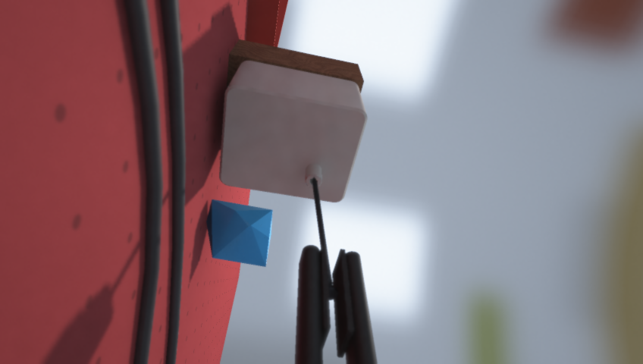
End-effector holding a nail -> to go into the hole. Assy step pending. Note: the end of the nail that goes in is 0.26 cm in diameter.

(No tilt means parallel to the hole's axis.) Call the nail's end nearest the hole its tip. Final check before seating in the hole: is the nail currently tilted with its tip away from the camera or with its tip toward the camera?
It is tilted with its tip 2° toward the camera.
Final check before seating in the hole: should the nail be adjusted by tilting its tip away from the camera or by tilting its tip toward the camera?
It should be adjusted by tilting its tip 2° away from the camera.
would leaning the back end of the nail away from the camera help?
no
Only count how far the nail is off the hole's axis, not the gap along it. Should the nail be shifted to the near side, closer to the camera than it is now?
No
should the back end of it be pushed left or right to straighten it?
left
